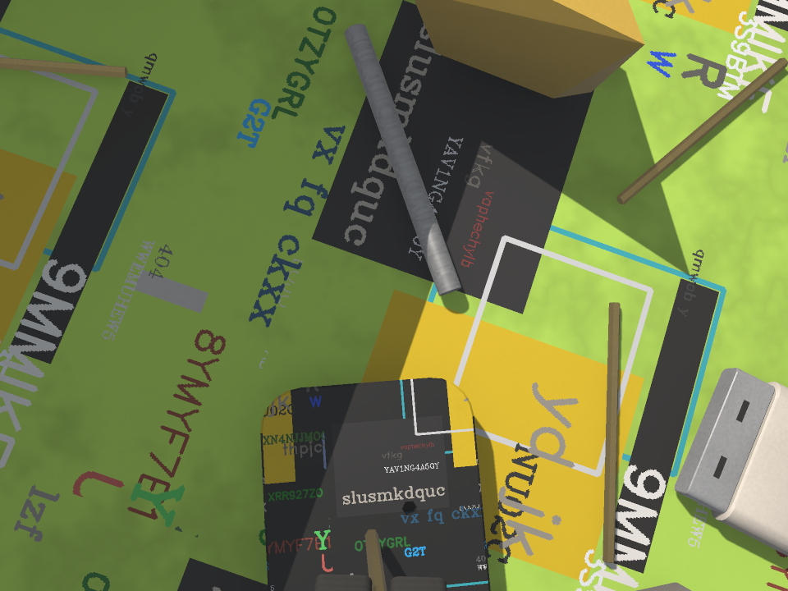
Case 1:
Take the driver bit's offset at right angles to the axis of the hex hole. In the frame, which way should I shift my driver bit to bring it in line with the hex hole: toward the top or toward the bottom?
top
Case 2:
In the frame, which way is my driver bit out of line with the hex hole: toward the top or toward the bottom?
bottom
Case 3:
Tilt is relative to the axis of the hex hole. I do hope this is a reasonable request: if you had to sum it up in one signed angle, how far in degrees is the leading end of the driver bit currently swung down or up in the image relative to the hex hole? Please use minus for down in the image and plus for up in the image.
+7°
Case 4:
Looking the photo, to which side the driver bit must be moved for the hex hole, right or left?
Right
